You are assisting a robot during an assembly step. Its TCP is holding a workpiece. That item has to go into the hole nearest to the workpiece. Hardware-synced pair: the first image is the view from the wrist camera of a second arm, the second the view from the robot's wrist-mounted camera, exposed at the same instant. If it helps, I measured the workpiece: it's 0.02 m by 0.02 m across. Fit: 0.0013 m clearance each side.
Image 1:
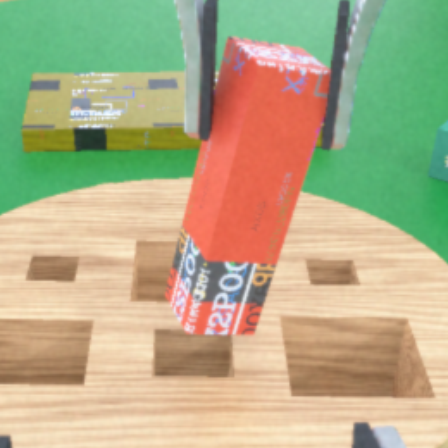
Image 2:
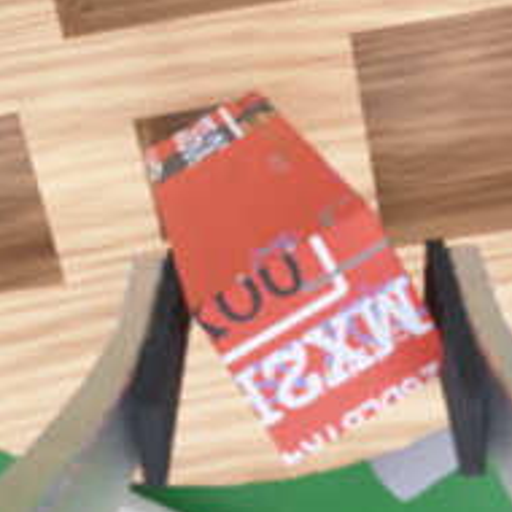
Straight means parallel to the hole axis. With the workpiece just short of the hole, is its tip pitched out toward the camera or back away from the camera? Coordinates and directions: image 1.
Out toward the camera
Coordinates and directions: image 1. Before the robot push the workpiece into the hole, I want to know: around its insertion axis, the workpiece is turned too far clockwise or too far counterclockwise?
Too far counterclockwise
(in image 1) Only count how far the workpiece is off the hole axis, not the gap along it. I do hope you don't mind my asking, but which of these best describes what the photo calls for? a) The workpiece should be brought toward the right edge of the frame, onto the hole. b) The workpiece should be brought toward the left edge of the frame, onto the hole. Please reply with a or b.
b
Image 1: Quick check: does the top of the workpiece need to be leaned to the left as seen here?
Yes.
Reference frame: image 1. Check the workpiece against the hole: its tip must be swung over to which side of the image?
Right
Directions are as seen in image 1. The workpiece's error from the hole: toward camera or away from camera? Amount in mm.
Away from camera, 2.9 mm.
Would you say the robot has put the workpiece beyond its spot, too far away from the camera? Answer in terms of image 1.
Yes
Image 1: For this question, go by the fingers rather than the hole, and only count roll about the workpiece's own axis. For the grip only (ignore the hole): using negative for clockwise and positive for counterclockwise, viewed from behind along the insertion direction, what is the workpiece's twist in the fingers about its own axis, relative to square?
26.5°
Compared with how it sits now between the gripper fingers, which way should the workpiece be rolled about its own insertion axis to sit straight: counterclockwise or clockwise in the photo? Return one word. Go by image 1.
clockwise
